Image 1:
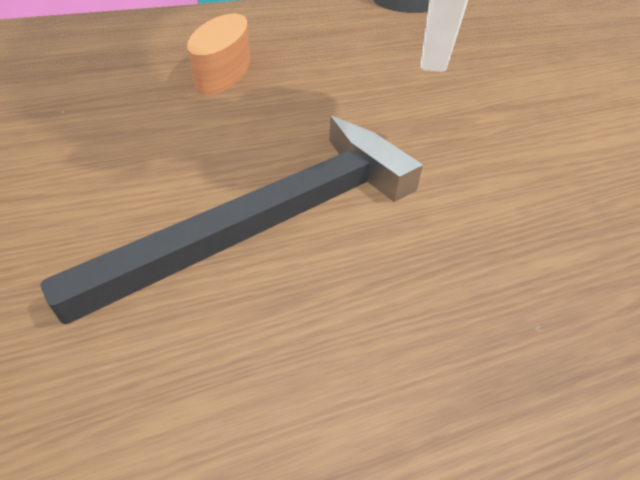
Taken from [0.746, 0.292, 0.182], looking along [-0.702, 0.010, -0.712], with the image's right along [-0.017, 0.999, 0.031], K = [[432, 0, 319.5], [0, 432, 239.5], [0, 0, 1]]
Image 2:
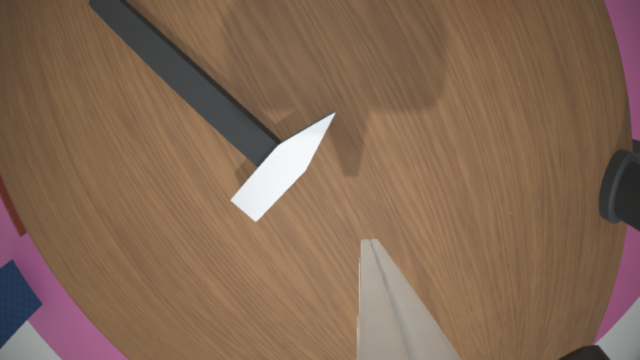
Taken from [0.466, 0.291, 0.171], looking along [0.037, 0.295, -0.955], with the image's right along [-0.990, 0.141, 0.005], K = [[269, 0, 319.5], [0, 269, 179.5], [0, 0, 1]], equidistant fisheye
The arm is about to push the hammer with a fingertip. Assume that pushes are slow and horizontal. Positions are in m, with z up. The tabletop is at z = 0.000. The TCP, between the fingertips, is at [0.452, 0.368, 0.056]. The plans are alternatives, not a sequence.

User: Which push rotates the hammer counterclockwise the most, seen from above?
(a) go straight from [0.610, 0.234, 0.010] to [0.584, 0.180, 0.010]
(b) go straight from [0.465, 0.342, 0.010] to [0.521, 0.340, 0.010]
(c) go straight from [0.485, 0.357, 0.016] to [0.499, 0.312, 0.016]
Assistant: (c)

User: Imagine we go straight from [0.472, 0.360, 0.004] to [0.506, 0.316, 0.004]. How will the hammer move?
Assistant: It slides along with almost no turn.

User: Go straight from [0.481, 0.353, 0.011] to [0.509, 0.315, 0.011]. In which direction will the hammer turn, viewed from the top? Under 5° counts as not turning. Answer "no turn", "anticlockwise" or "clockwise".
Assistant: no turn

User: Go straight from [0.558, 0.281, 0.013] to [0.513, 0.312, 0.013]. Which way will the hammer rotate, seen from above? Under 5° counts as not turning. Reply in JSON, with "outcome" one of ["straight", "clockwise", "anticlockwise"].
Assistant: {"outcome": "clockwise"}

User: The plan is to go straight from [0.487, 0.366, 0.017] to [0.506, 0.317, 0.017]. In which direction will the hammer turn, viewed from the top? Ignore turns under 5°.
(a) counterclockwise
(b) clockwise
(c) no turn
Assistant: c

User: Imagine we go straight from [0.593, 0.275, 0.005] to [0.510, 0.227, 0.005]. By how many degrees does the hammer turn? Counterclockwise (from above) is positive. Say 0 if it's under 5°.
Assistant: -38

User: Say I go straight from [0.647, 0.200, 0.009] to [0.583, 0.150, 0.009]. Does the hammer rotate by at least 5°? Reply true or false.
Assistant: true
